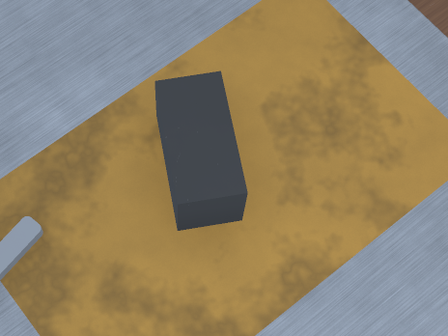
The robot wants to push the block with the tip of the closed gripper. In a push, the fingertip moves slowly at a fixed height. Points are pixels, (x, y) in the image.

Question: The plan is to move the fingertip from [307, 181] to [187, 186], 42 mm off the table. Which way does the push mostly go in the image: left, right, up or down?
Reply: left

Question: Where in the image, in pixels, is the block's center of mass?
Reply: [199, 151]

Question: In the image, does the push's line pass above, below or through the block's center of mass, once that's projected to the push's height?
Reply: Below it

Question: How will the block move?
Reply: It slides, and turns clockwise by about 45° (seen from above).
